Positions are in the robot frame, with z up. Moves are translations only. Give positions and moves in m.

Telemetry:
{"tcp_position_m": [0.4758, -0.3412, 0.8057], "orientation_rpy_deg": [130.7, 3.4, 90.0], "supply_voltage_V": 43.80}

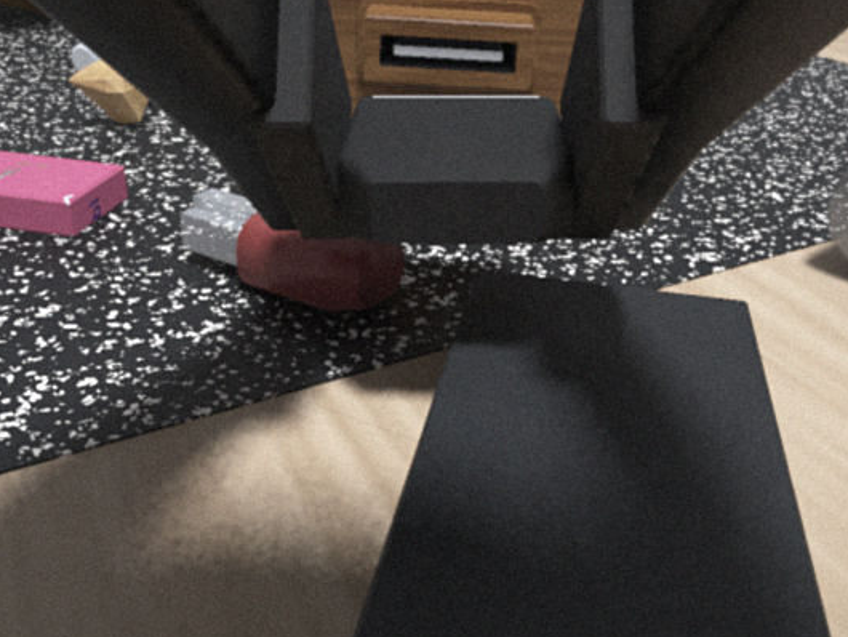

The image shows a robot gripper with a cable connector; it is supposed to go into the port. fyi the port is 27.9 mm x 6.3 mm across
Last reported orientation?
[130.7, 3.4, 90.0]

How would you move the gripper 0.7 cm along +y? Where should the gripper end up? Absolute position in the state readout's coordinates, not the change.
[0.4758, -0.3342, 0.8057]
